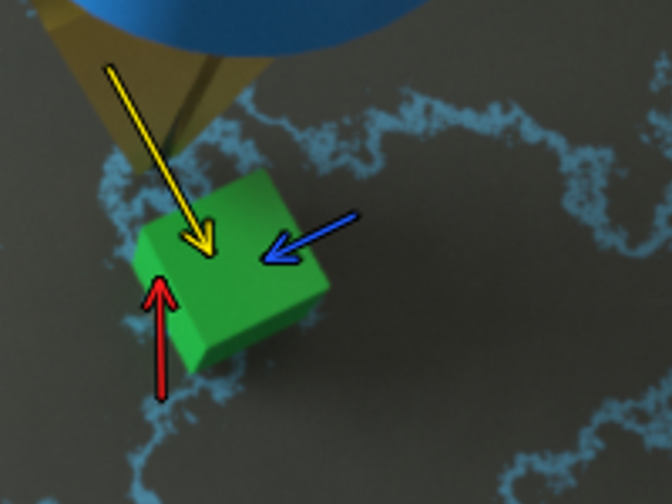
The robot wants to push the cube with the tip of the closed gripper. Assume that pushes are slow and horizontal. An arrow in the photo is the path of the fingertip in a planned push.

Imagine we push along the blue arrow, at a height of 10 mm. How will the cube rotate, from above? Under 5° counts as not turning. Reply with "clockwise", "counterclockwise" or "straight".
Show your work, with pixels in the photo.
The push goes from [354, 215] to [267, 259].
In the photo, it goes mostly left.
The center of mass is at [226, 274]. Projected to the push's height, it's at [224, 278].
The push's line passes through the center of mass.
Pushing left, through the center of mass, slides it with almost no turn.
Answer: straight
